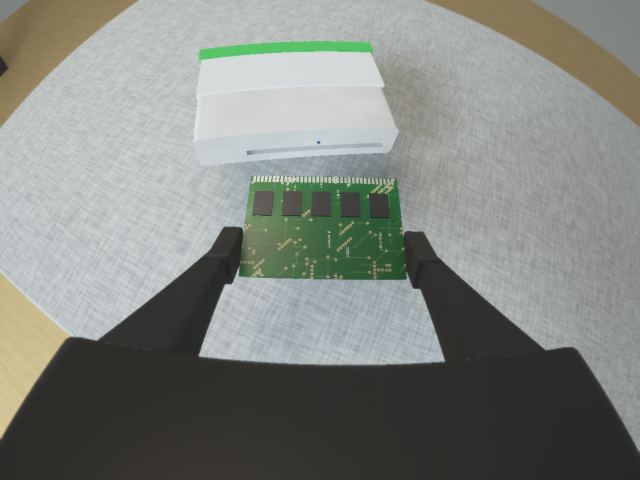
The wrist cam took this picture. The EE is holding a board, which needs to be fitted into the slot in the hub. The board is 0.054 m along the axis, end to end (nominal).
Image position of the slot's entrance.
(317, 147)
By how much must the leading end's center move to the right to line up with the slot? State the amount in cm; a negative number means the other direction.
0.0
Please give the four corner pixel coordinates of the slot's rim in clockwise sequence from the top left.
(246, 150), (385, 142), (383, 147), (247, 155)
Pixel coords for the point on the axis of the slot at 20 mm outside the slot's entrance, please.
(323, 177)
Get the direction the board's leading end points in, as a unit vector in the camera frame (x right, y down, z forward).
[0.02, -0.91, 0.41]
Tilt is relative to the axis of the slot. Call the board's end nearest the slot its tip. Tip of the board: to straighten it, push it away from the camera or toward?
Toward
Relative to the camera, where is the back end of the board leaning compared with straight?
Toward the camera
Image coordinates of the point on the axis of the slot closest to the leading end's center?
(323, 178)
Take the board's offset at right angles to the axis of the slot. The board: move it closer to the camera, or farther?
Farther
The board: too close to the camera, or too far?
Too close
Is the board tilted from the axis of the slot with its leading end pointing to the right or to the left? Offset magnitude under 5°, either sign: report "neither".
Right
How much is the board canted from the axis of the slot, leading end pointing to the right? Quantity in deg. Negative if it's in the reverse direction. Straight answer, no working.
9
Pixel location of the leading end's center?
(324, 177)
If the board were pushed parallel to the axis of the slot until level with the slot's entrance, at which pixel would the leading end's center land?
(318, 145)
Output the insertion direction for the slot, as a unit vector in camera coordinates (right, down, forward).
[-0.15, -0.91, 0.38]
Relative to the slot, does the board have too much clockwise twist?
No.
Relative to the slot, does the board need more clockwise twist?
Yes.
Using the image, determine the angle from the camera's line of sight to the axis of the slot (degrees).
52
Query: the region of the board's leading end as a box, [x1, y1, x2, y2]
[254, 175, 393, 180]
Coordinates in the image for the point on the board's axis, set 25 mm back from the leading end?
(323, 220)
